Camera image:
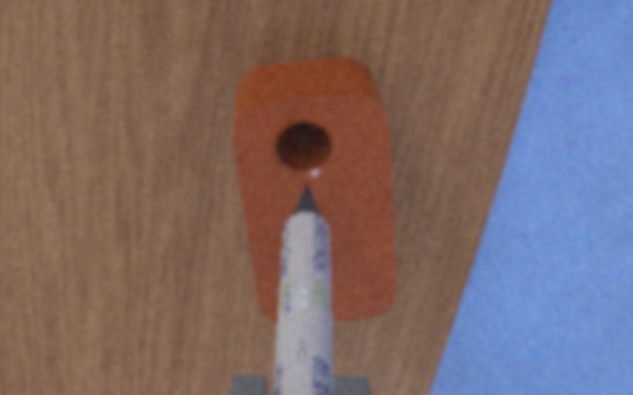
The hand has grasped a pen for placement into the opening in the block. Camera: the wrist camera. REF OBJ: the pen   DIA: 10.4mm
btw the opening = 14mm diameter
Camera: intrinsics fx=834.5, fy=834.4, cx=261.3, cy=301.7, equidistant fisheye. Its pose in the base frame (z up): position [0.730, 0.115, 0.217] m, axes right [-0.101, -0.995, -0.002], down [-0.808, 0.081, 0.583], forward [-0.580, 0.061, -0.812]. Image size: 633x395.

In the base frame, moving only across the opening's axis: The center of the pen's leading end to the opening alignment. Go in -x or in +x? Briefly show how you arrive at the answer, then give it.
Move right ≈ 0.2 mm, along [0.01, -1.00, 0.00]
Move away from the camera ≈ -9.4 mm, along [-1.00, -0.01, 0.00]
x: 0.2 × 0.01 + -9.4 × -1.0 = 9.4 mm
Answer: +x
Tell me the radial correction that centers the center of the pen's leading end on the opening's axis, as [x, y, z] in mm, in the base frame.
[9.4, -0.1, 0.0]
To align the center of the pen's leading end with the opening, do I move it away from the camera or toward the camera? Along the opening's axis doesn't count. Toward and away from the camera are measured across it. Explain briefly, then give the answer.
Leading end at [307, 186], opening at [304, 149]
Gap along the axis ≈ 2.5 mm
Pushed straight in, it lands at [306, 182]
Its miss has a component of 33.1 px away from the camera
Scale that way ≈ 3.54 px/mm
Offset = 33.1 / 3.54 = 9.4 mm
Answer: toward
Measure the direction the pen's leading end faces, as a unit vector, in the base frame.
[-0.02, -0.05, -1.00]
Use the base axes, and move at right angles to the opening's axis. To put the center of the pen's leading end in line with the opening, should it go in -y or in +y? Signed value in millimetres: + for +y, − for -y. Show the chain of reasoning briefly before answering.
Move right ≈ 0.2 mm, along [0.01, -1.00, 0.00]
Move away from the camera ≈ -9.4 mm, along [-1.00, -0.01, 0.00]
y: 0.2 × -1.0 + -9.4 × -0.01 = -0.1 mm
Answer: -0.1
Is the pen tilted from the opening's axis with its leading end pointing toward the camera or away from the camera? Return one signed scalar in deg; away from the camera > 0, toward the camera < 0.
+1
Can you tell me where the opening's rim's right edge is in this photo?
[332, 146]
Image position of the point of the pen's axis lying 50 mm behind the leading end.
[305, 299]
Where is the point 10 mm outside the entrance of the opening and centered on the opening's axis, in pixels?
[306, 166]
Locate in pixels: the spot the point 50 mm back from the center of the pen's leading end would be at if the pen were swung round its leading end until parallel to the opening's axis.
[317, 302]
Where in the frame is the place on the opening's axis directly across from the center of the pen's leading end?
[304, 153]
